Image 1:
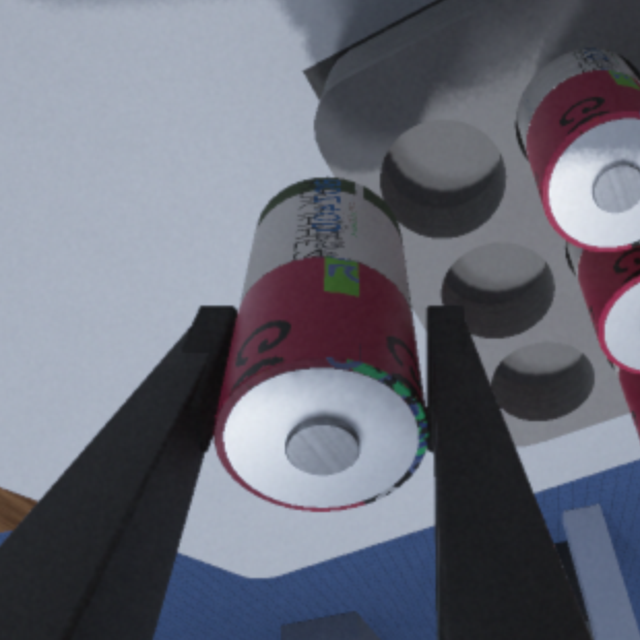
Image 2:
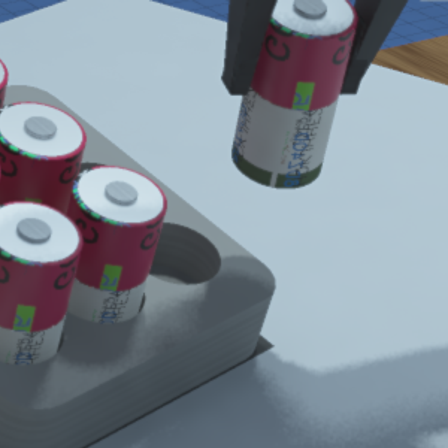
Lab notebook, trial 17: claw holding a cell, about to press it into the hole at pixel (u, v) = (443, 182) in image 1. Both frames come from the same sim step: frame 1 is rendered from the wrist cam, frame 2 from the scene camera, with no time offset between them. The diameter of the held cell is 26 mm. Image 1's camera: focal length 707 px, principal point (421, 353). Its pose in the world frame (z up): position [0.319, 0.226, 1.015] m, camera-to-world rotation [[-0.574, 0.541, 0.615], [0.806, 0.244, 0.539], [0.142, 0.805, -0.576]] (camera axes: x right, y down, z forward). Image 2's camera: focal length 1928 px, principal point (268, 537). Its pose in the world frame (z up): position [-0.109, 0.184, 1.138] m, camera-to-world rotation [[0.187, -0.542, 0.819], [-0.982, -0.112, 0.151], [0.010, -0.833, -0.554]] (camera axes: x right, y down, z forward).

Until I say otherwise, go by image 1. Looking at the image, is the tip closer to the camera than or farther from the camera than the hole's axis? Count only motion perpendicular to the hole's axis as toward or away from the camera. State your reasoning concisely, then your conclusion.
Image 1: tip at (329, 245), hole at (443, 182)
Image 2: tip at (276, 160), hole at (174, 253)
Let g be the gap along the axis, d the offset away from image 1's camera, and s the offset to the right in image 1
s ≈ -21.4 mm
In image 1 it looks 9.5 mm out along the axis: 0.4 g + 0.9 d + 0.15 s = 9.5
In image 2 it looks 32.9 mm out along the axis: 0.8 g + 0.55 d - 0.25 s = 32.9
Solving: g = 35.6 mm, d = -1.7 mm
So: Closer
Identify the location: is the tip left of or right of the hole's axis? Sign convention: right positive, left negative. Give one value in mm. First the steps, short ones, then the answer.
Tip at (329, 245), hole at (443, 182)
Gap along the axis ≈ 36.0 mm
Pushed straight in, it lands at (346, 165)
Its miss has a component of 97.7 px left
Scale that way ≈ 4.55 px/mm
Offset = 97.7 / 4.55 = 21.5 mm
So: -21.5
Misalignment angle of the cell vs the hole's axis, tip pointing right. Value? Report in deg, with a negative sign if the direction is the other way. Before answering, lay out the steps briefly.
Tip at (329, 245)
50 mm back along its center line: (323, 443)
If it were straight, that would be at (286, 444)
The difference has a component of 36.8 px right
At about 8.28 px/mm, that's 36.8 / 8.28 = 4.4 mm
Its back end leans asin(4.4 / 50) = 5° that way, so its tip points left
So: -5
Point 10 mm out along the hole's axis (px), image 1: (444, 202)
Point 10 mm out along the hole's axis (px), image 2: (182, 226)
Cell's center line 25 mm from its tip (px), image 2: (292, 87)
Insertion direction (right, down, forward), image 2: [-0.26, 0.67, 0.70]
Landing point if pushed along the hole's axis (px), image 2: (244, 258)
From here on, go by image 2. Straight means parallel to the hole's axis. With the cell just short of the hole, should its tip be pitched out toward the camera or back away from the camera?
Out toward the camera
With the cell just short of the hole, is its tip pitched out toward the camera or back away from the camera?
Back away from the camera
